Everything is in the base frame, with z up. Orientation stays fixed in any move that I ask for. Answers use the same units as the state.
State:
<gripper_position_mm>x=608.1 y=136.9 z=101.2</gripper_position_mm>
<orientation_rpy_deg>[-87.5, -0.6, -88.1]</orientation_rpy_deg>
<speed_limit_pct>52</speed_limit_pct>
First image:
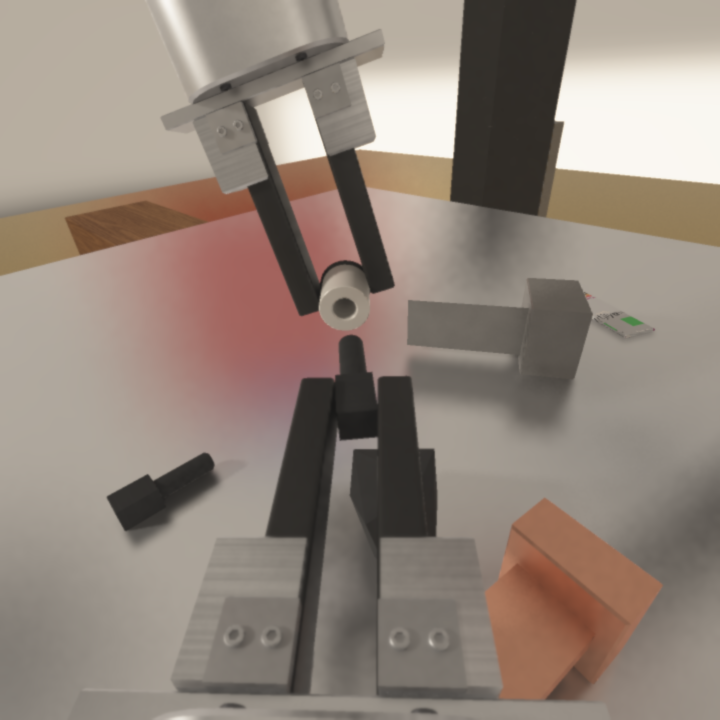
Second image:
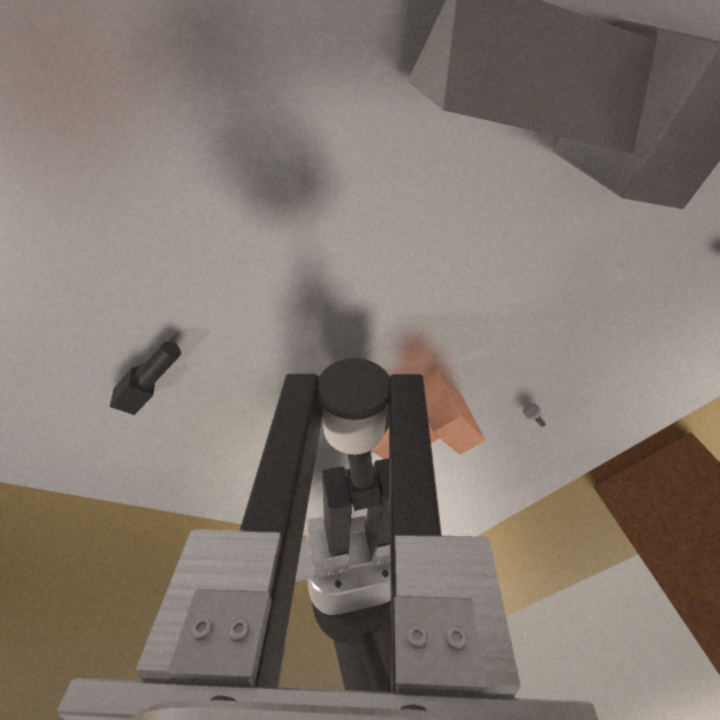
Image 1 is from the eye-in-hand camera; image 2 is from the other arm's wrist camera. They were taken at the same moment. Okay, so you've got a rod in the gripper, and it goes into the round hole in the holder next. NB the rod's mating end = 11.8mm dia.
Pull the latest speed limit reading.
52%
